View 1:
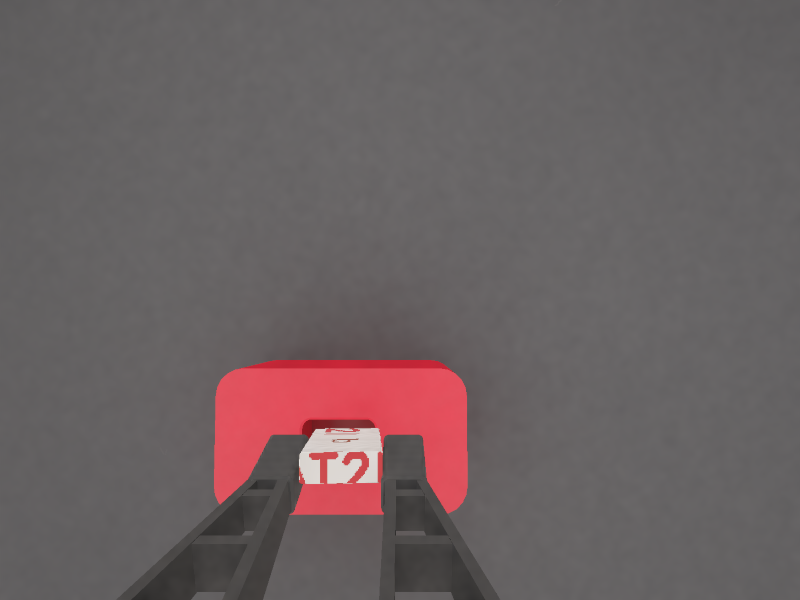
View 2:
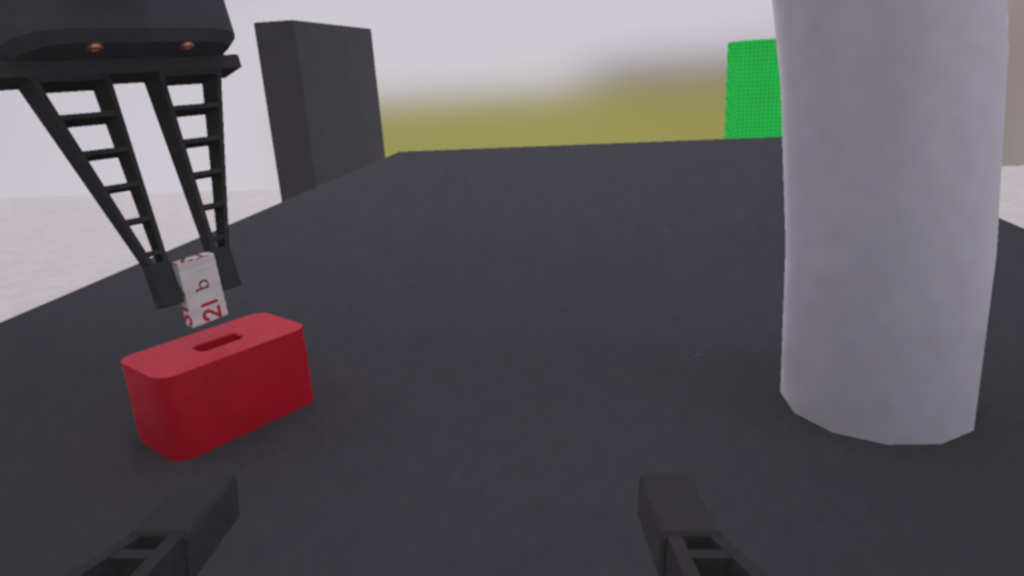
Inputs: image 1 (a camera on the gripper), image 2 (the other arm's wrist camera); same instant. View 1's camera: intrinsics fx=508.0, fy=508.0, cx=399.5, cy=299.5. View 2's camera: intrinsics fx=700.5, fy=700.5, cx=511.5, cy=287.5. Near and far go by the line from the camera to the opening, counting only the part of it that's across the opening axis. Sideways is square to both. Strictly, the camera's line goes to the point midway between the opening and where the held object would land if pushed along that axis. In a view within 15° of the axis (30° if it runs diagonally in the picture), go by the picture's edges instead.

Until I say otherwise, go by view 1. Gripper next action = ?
Tilt the held piece's back end 3.5 degrees left, pivoting on its tip. Shift the held piece 3.5 mm left and 1.8 mm down in the image. Then guide it straight in.
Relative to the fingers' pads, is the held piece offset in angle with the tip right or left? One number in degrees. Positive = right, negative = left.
-3.5
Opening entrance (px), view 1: [338, 438]
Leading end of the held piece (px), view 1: [347, 440]
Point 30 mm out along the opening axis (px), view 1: [320, 469]
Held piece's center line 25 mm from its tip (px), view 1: [341, 465]
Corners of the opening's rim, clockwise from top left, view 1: [301, 419], [375, 419], [375, 456], [301, 456]
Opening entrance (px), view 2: [218, 341]
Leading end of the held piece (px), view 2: [207, 319]
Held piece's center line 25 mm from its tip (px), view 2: [193, 262]
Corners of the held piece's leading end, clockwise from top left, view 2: [186, 324], [221, 311], [228, 314], [193, 327]
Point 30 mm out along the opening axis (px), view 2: [205, 274]
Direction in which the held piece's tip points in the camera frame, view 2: [0.07, 0.93, 0.37]
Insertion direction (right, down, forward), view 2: [0.06, 0.95, 0.31]
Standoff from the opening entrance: 11.7 mm
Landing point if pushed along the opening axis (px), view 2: [213, 345]
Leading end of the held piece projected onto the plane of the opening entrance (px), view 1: [351, 431]
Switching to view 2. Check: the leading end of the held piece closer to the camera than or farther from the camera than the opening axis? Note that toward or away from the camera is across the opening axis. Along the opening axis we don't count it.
Closer
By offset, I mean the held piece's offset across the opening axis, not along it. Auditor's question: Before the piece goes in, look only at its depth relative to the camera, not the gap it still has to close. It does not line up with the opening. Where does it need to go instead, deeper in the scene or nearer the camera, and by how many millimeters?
Deeper in the scene, 3.1 mm
